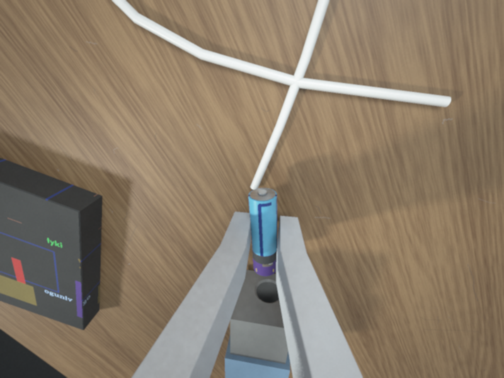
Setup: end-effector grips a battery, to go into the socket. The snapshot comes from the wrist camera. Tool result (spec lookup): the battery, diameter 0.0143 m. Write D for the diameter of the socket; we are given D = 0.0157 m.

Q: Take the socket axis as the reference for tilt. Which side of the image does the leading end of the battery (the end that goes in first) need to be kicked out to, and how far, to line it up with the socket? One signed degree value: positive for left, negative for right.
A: 5.6°
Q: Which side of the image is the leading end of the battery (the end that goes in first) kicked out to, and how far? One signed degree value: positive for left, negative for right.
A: -5.6°
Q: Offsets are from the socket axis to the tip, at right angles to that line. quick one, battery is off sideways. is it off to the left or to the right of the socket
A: to the left
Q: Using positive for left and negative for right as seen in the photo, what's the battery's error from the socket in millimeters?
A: +3.5 mm
